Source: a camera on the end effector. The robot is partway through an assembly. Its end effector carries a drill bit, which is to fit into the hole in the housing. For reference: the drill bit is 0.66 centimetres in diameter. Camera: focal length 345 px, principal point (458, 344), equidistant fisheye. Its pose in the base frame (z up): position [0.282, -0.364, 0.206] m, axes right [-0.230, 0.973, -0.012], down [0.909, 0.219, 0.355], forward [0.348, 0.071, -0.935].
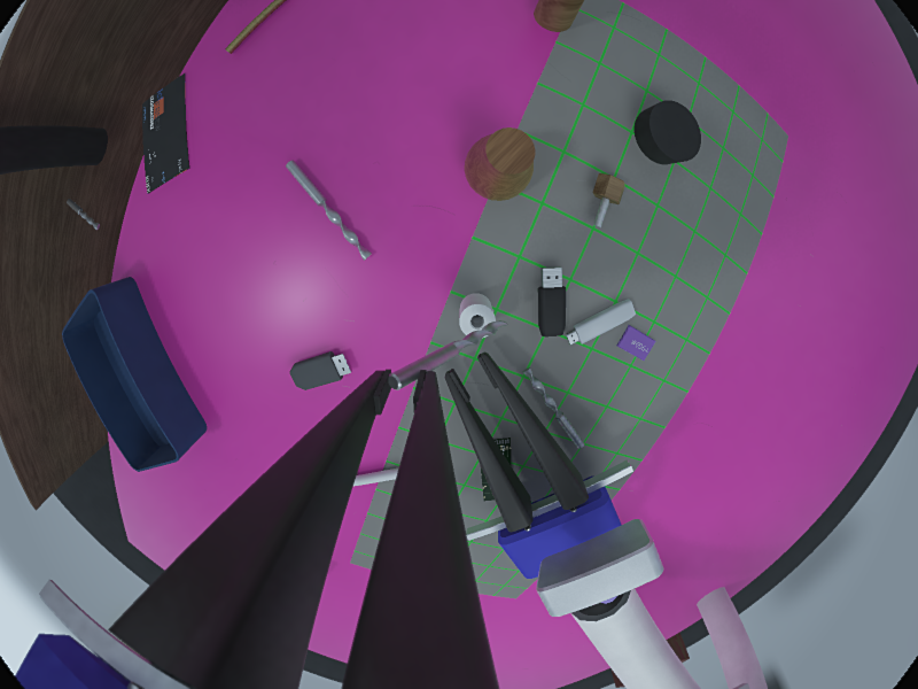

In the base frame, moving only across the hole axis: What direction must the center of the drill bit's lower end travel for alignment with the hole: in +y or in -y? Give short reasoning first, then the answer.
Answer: Move right ≈ -12.7 mm, along [-0.47, 0.88, 0.00]
Move away from the camera ≈ -3.2 mm, along [0.88, 0.47, 0.00]
y: -12.7 × 0.88 + -3.2 × 0.47 = -12.7 mm
Answer: -y

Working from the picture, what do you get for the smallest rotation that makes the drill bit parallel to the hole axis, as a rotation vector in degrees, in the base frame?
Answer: [-33, -9, 0]

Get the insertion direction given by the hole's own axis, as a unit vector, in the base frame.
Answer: [0.00, 0.00, -1.00]

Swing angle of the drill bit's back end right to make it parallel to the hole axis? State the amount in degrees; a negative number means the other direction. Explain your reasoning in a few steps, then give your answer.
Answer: Leading end at (502, 323)
50 mm back along its center line: (445, 354)
If it were straight, that would be at (515, 360)
The difference has a component of 67.4 px left
At about 2.45 px/mm, that's 67.4 / 2.45 = 27.5 mm
Its back end leans asin(27.5 / 50) = 33° that way, so its leading end points right
Answer: 33

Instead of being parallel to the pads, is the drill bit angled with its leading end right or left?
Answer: right

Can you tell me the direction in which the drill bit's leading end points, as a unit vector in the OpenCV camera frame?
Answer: [0.57, -0.31, 0.76]

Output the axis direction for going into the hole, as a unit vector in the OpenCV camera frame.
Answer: [0.01, -0.36, 0.93]

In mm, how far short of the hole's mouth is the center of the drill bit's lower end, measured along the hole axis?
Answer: 3.1 mm

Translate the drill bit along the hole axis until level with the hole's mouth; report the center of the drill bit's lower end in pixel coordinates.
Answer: (501, 321)

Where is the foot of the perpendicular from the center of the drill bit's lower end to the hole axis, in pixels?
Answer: (477, 323)

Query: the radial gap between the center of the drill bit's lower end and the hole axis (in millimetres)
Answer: 13.1
